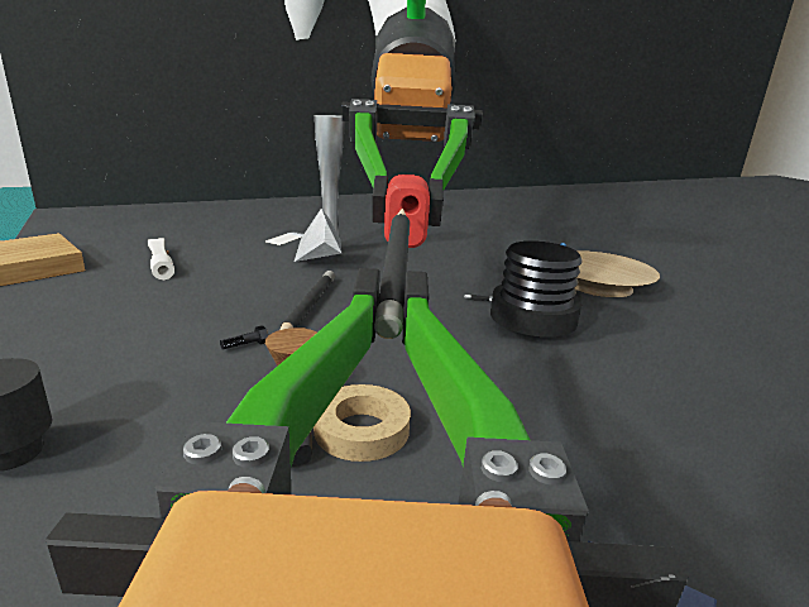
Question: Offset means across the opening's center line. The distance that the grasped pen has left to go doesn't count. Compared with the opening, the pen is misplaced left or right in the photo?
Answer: Left
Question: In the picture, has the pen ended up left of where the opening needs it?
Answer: Yes
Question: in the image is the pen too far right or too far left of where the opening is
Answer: too far left
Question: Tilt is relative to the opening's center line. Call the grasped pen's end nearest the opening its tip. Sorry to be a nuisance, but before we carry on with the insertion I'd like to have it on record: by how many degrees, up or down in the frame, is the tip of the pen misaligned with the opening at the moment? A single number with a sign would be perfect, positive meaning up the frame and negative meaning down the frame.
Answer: +4°
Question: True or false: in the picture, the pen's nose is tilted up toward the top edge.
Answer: True
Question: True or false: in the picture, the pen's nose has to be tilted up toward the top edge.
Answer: False
